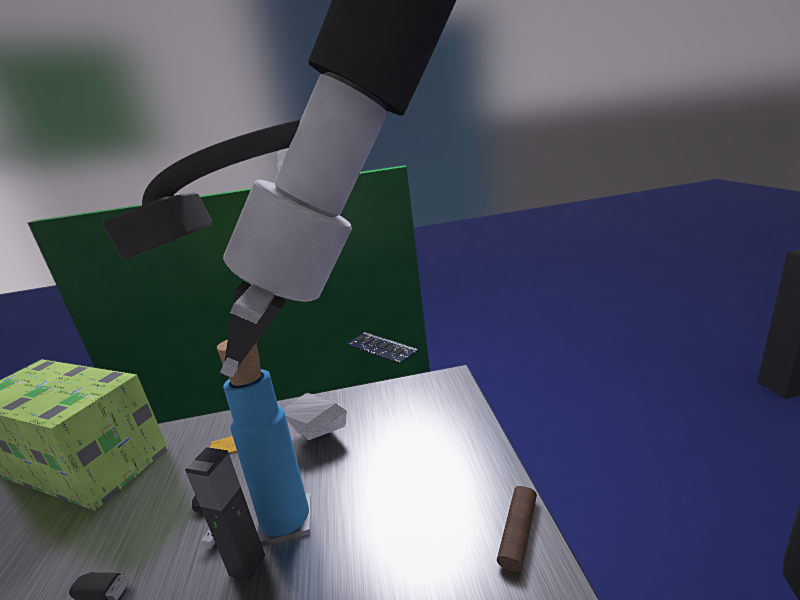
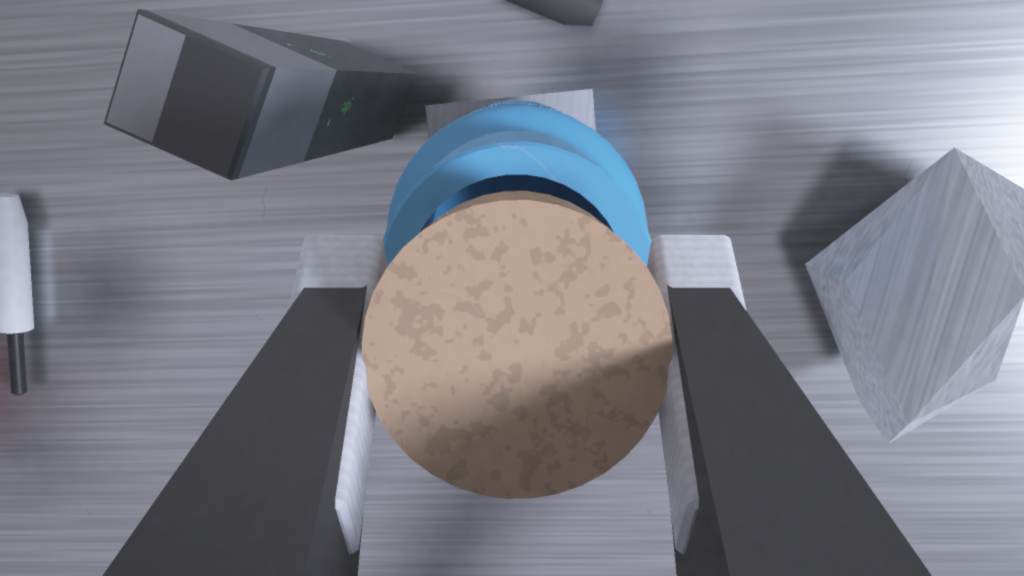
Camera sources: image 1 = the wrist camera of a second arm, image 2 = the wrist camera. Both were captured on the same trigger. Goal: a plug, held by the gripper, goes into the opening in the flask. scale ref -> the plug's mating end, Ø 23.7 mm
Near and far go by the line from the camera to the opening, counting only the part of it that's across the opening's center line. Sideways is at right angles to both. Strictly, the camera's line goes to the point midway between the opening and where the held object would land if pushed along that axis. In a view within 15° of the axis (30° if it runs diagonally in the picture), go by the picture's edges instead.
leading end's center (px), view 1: (246, 378)
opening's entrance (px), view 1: (246, 379)
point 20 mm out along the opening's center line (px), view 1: (239, 353)
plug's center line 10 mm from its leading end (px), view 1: (242, 365)
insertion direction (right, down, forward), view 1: [0.14, 0.94, 0.30]
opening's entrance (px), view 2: (516, 284)
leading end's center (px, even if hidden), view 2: (517, 285)
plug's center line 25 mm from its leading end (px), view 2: (517, 348)
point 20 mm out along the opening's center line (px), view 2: (516, 330)
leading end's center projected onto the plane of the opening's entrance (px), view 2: (517, 283)
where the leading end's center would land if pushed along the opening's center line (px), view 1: (246, 379)

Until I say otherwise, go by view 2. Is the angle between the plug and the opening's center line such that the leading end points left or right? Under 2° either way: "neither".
neither

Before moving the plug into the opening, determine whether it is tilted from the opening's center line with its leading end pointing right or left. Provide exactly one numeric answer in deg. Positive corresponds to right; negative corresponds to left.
0
